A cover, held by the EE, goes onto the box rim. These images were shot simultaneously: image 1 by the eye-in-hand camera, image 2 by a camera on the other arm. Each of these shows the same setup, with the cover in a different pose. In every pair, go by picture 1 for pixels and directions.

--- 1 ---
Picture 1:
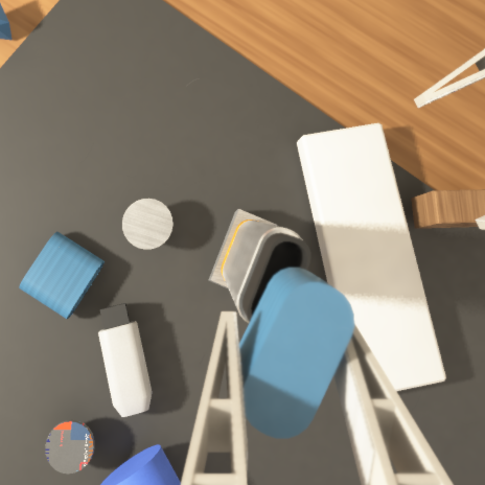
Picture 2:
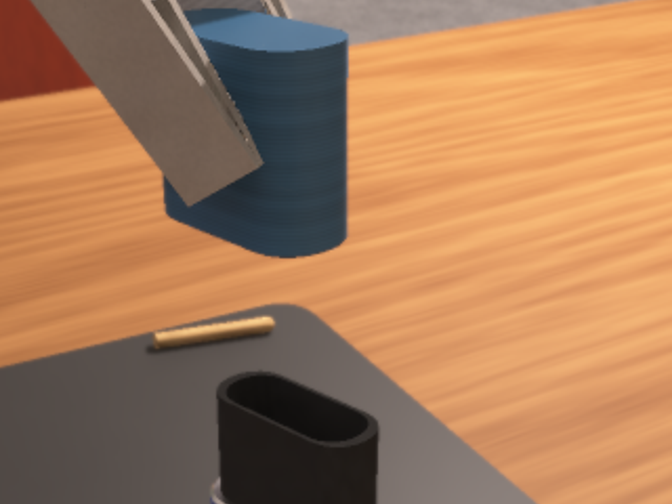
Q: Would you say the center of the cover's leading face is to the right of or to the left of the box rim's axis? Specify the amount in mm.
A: Left, 3.6 mm
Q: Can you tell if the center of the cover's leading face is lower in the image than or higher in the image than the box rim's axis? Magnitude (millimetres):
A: Lower, 8.0 mm
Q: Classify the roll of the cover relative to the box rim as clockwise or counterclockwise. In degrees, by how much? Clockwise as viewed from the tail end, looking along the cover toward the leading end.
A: Clockwise, 5 deg
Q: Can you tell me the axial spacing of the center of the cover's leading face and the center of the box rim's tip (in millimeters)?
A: 27.5 mm

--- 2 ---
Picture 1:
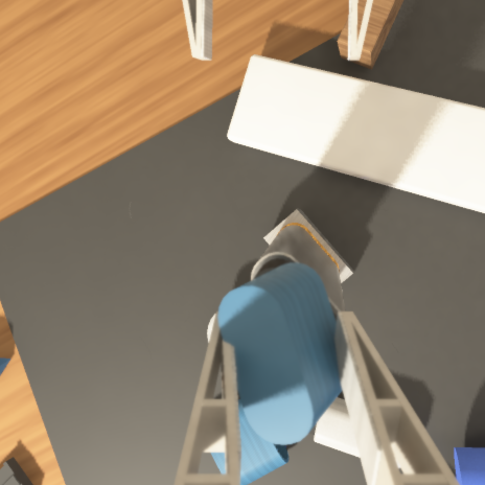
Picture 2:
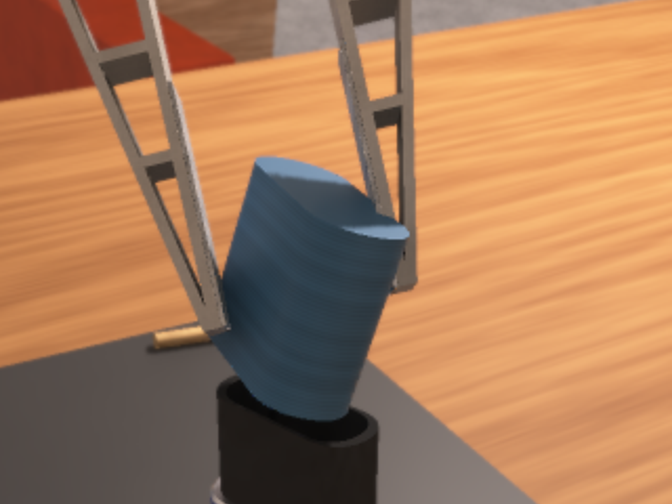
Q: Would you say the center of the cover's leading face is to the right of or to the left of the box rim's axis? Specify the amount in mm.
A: Right, 3.2 mm
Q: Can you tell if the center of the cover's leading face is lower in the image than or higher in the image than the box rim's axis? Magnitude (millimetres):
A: Lower, 0.8 mm
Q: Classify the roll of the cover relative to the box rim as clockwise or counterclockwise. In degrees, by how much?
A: Clockwise, 23 deg
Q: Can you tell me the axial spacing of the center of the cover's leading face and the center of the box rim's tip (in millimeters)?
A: 6.2 mm

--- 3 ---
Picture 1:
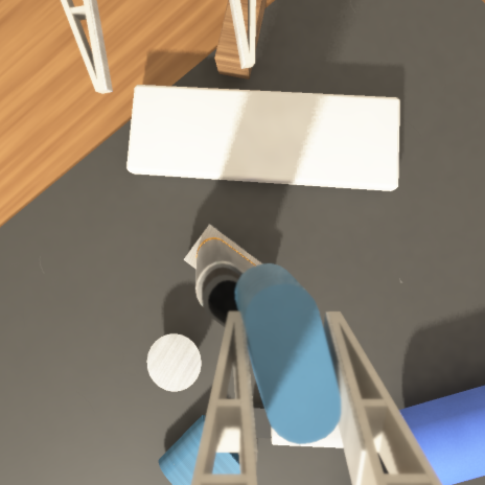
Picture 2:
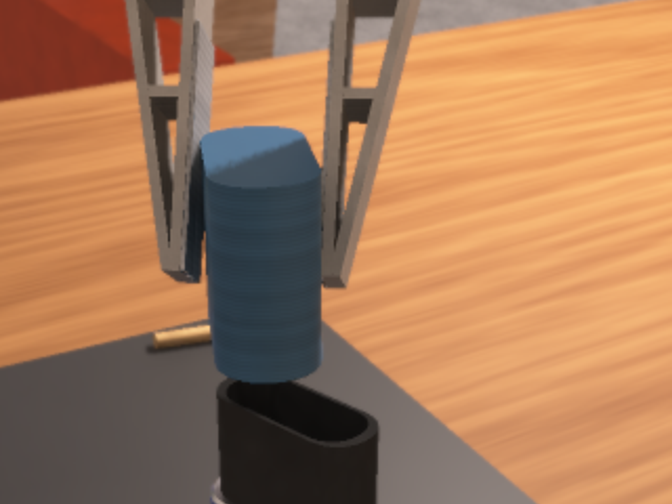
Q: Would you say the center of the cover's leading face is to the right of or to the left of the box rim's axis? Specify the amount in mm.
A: Right, 4.9 mm
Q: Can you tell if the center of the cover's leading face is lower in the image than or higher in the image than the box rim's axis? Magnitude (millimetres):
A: Lower, 0.4 mm
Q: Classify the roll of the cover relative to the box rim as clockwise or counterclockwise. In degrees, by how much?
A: Clockwise, 40 deg
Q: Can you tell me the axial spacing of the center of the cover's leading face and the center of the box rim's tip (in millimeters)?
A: 11.2 mm

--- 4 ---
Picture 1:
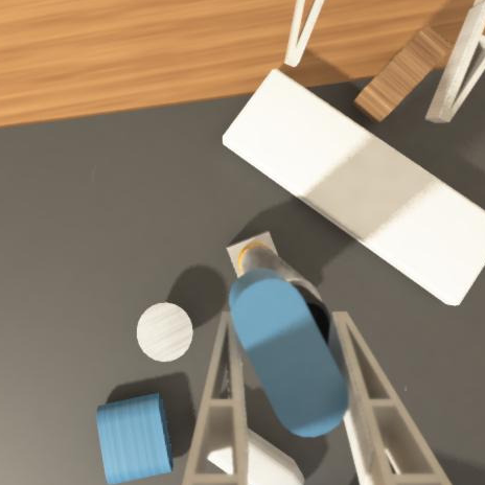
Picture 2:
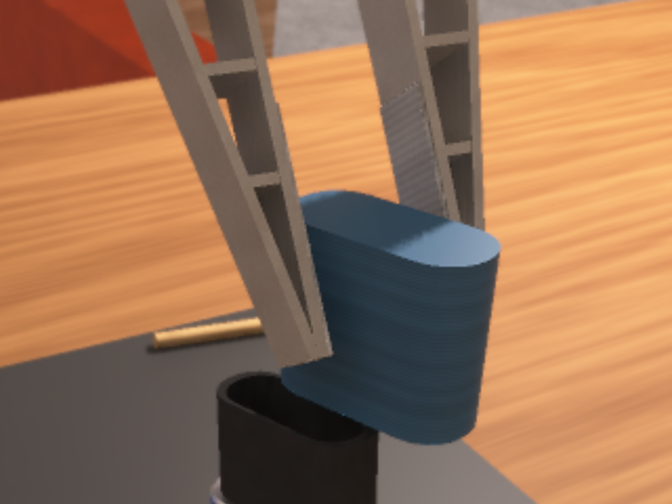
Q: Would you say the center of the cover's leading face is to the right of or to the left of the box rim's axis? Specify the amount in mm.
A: Left, 10.9 mm
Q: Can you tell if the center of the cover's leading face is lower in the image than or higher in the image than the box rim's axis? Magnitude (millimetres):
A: Higher, 5.7 mm
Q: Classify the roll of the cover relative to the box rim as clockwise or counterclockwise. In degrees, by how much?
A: Counterclockwise, 5 deg
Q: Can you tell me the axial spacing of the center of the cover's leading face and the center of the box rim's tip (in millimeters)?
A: 1.8 mm

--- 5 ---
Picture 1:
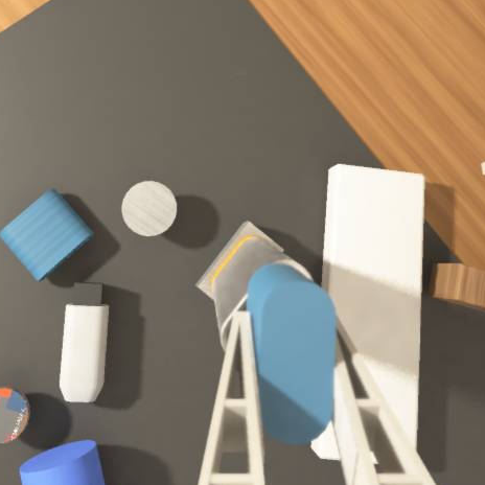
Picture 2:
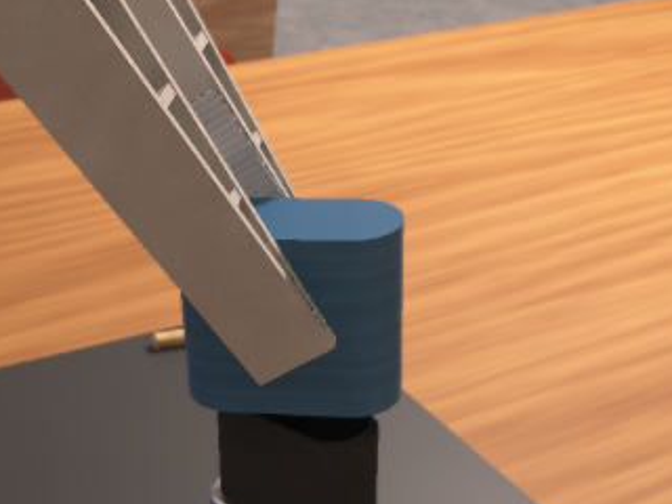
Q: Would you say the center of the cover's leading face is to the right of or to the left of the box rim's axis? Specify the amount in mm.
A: Left, 0.2 mm
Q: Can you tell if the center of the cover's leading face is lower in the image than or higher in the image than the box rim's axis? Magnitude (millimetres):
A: Lower, 0.1 mm
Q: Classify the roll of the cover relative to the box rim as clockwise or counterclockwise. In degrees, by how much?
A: Counterclockwise, 35 deg
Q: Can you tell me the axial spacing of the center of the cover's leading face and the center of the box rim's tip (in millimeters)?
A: 2.8 mm

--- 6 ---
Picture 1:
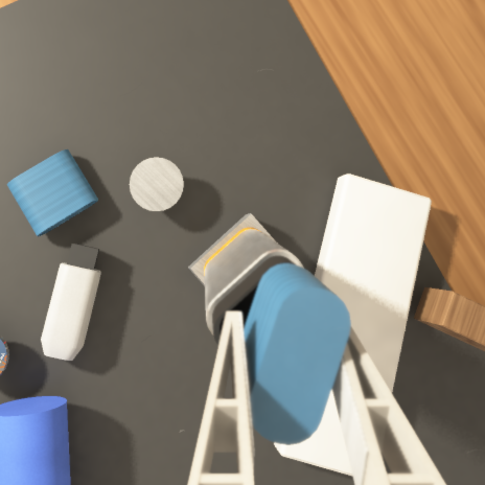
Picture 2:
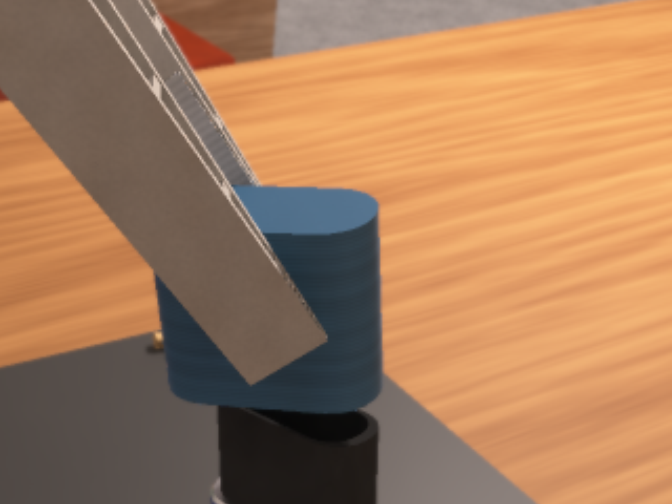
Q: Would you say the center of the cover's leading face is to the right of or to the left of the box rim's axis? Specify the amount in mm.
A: Right, 3.0 mm
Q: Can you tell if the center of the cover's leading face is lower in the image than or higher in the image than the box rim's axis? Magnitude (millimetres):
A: Lower, 3.3 mm
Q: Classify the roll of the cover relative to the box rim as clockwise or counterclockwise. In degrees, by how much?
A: Counterclockwise, 30 deg
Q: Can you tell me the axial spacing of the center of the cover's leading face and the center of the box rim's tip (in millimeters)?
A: 5.9 mm
